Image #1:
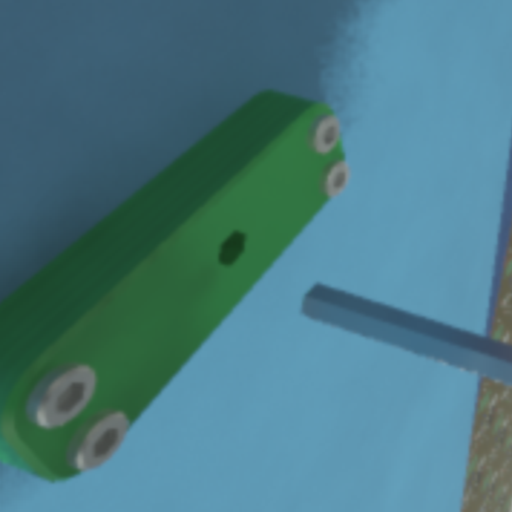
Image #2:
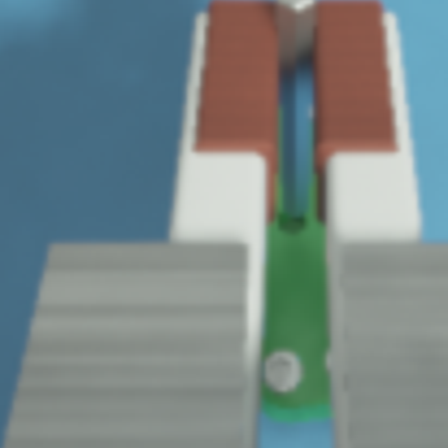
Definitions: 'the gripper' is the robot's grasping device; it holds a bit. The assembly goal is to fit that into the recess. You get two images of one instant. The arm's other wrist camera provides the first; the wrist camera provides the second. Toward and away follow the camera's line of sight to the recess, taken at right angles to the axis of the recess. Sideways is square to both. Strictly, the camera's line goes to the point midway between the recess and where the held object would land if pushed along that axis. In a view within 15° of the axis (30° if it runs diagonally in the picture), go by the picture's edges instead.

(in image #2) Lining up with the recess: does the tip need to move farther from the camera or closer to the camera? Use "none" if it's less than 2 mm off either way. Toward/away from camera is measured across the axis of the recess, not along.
Farther
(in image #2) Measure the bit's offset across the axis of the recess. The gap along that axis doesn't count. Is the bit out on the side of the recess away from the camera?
No
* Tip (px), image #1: [310, 299]
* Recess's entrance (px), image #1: [232, 248]
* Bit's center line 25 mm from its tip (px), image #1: [477, 354]
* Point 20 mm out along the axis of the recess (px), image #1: [353, 286]
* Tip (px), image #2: [295, 204]
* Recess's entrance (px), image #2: [292, 220]
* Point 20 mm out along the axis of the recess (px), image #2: [291, 173]
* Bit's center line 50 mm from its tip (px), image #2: [295, 44]
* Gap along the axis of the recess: 15.7 mm
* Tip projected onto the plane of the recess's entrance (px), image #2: [295, 239]
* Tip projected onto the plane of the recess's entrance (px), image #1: [214, 268]
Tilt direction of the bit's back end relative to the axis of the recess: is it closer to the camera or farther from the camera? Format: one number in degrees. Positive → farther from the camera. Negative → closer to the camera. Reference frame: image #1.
0
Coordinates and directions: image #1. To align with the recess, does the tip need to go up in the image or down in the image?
Up
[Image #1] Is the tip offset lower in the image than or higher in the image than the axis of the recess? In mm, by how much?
Lower, 3.2 mm
